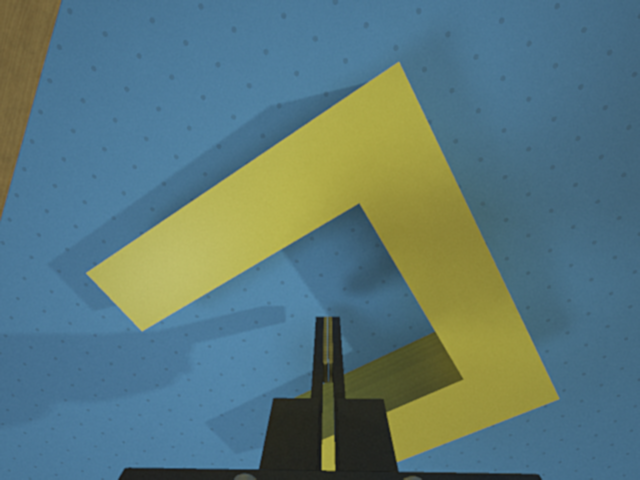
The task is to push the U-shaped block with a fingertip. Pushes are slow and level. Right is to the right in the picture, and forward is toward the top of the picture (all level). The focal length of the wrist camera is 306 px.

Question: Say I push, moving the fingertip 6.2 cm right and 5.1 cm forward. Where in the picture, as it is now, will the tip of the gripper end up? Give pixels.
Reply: (495, 212)

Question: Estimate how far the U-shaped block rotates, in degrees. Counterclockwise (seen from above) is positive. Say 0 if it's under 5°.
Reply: 0
